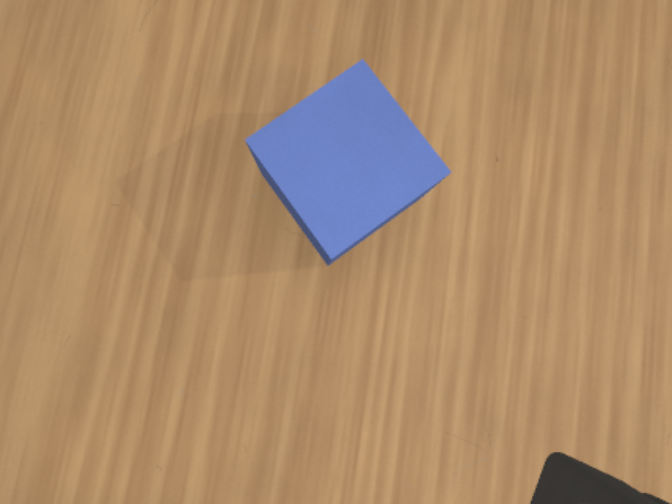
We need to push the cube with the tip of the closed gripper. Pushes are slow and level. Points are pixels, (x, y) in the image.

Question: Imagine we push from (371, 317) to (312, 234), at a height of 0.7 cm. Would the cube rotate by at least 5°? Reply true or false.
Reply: true
